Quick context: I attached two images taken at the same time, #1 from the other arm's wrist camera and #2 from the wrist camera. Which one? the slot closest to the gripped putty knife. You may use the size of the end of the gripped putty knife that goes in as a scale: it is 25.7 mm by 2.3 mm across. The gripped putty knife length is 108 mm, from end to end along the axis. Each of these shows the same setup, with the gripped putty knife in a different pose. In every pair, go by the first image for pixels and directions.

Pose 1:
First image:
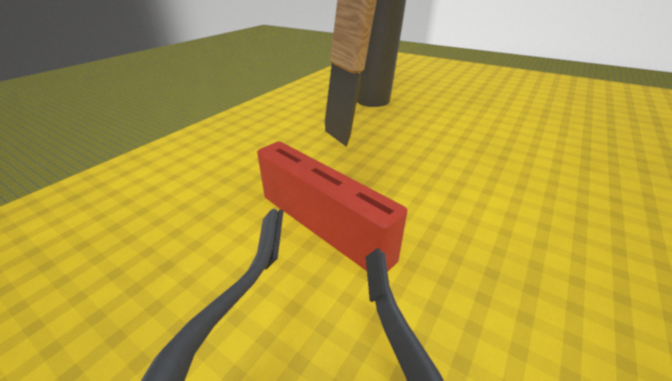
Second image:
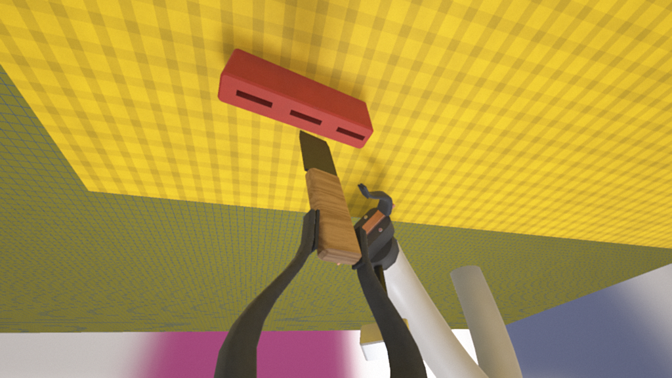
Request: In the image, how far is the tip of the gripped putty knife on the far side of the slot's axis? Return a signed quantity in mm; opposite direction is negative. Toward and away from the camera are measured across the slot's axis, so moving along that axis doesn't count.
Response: 0.1

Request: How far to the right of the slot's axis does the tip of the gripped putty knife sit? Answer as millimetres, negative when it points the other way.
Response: 6.7

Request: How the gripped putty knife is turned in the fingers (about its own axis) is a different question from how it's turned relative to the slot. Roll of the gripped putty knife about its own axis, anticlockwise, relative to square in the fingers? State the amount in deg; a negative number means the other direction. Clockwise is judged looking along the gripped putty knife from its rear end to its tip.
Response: 0

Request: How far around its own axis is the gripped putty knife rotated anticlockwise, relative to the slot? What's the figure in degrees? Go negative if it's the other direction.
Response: -9

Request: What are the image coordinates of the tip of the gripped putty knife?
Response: [335, 138]

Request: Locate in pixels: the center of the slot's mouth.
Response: [326, 176]

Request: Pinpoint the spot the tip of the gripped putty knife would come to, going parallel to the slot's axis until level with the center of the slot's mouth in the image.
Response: [335, 176]

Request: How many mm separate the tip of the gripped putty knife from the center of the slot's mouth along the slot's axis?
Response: 30.4 mm

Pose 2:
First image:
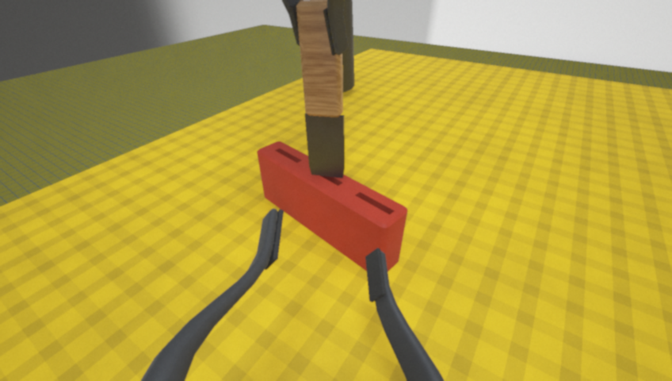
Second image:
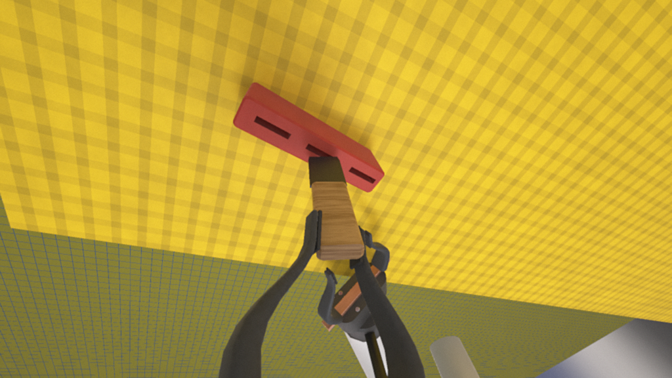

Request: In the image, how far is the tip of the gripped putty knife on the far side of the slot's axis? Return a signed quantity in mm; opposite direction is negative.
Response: -2.3

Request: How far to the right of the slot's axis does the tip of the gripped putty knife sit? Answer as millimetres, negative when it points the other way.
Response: 0.6

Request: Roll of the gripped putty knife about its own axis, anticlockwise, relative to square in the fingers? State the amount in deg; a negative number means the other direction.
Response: 29

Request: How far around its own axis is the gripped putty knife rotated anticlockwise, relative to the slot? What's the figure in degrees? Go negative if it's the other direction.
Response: 30

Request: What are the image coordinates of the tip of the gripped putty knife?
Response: [327, 176]

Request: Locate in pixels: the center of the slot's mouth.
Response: [326, 176]

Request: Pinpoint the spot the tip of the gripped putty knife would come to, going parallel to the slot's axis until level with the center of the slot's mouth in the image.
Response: [327, 178]

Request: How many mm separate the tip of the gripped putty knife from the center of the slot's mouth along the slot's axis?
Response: 1.8 mm

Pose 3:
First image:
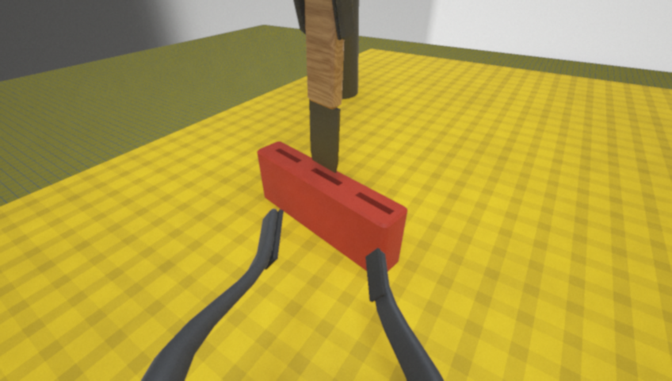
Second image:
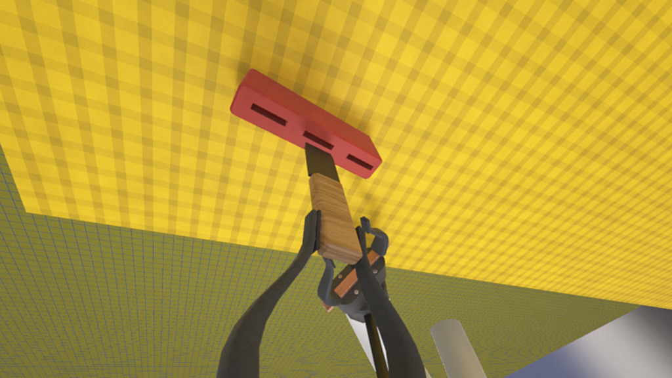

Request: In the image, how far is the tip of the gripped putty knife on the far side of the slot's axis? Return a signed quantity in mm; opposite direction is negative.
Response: -1.7

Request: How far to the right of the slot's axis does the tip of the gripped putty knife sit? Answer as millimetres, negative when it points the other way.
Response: -1.6

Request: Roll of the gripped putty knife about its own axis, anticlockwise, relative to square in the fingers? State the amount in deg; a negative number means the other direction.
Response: 0

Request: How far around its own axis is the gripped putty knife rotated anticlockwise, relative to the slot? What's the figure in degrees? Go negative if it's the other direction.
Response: 0

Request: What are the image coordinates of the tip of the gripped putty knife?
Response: [323, 166]

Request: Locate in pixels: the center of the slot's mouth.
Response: [326, 176]

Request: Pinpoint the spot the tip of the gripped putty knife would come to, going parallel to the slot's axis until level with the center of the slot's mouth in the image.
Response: [324, 177]

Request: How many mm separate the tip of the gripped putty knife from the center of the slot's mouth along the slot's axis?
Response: 9.9 mm

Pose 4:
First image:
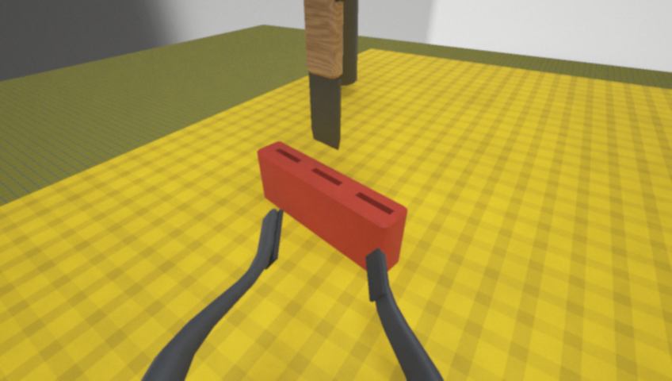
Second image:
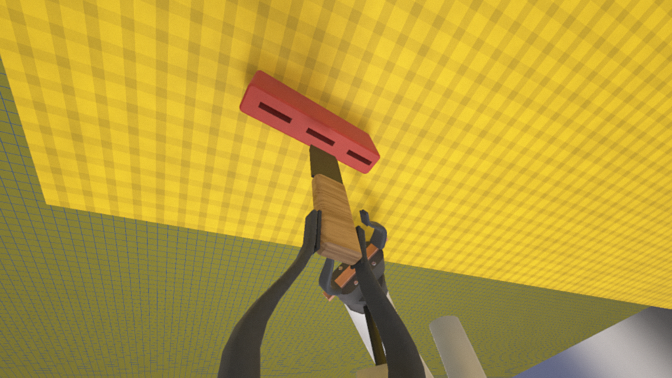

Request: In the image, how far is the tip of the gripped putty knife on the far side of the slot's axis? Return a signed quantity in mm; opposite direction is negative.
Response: 0.0

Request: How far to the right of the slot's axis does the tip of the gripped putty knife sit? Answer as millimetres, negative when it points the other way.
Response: 0.0

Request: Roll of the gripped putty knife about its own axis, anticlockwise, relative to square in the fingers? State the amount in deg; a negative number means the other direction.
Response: 0

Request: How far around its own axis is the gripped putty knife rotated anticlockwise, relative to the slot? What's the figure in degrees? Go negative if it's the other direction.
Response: 0

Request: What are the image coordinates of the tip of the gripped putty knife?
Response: [325, 144]

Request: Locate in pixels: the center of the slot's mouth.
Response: [326, 176]

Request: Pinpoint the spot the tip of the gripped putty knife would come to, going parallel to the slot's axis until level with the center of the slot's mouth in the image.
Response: [326, 176]

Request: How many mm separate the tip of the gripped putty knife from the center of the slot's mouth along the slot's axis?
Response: 26.3 mm

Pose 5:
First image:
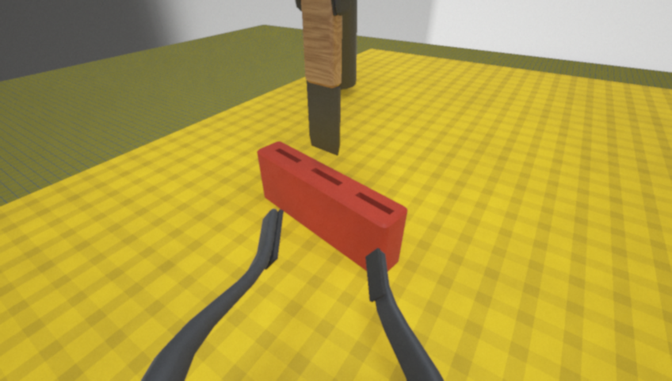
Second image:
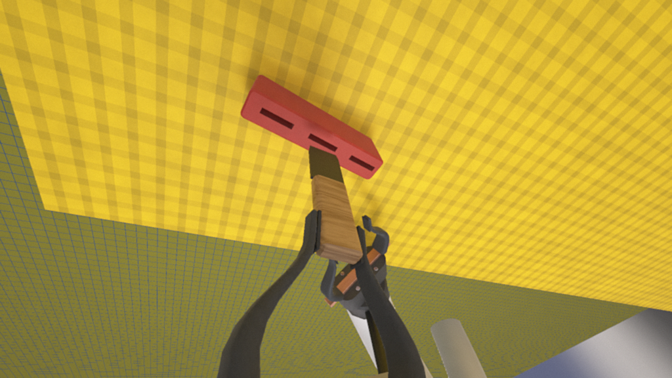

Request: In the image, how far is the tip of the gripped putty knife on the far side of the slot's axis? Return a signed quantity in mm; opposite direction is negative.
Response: 2.9

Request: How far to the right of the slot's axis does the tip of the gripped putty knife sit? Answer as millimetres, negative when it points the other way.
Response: -0.9

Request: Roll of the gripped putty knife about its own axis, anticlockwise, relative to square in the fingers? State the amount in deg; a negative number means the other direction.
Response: 6

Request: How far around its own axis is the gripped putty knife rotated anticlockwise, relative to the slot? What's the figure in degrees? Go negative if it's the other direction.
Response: 6

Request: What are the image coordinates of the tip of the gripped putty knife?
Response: [324, 150]

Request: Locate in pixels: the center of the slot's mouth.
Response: [326, 176]

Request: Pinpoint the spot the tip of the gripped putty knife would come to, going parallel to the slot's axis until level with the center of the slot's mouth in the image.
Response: [325, 174]

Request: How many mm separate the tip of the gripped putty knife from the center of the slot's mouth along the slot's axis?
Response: 19.9 mm
